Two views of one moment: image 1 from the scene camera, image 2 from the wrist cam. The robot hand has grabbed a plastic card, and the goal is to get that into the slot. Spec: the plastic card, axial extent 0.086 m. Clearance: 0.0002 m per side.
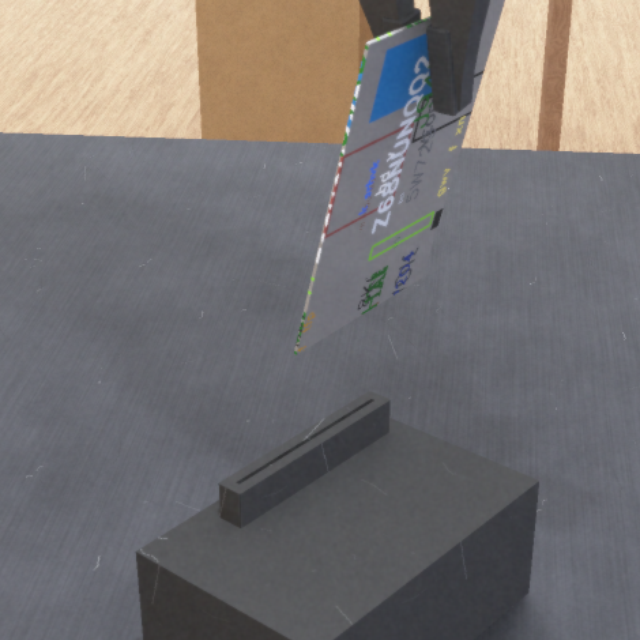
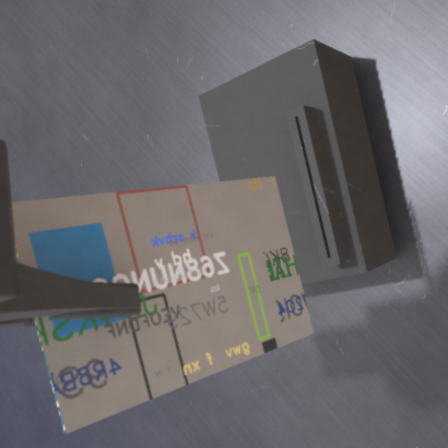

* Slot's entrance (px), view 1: (308, 439)
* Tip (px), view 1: (360, 314)
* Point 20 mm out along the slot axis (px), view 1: (308, 372)
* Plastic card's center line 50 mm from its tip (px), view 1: (404, 150)
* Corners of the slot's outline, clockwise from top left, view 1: (238, 480), (368, 400), (372, 401), (242, 482)
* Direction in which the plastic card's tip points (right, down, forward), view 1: [-0.17, 0.74, 0.66]
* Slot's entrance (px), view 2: (313, 187)
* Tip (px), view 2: (294, 255)
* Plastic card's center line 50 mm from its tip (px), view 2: (168, 286)
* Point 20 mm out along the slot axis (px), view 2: (287, 189)
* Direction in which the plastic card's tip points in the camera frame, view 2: [0.74, -0.21, 0.64]
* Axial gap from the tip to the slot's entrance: 28 mm
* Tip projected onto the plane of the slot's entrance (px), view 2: (328, 245)
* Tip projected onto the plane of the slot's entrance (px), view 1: (359, 405)
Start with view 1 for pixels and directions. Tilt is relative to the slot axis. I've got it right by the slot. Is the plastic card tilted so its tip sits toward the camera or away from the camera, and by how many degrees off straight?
Tip away from the camera, 11°
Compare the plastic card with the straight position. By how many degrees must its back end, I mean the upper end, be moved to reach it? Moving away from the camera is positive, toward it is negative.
+11°
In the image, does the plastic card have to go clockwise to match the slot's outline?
Yes.
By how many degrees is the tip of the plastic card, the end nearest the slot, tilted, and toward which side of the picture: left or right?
11° to the left
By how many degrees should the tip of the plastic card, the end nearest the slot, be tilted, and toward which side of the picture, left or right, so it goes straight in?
11° to the right
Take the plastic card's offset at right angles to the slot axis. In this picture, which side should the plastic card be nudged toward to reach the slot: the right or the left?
It should be nudged toward the left.
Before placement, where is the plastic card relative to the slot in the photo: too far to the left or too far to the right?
It's too far to the right.
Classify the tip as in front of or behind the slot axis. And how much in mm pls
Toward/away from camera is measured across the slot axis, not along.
Behind, 18 mm
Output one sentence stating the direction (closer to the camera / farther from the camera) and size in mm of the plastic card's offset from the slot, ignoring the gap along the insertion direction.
The plastic card is 18 mm farther from the camera.
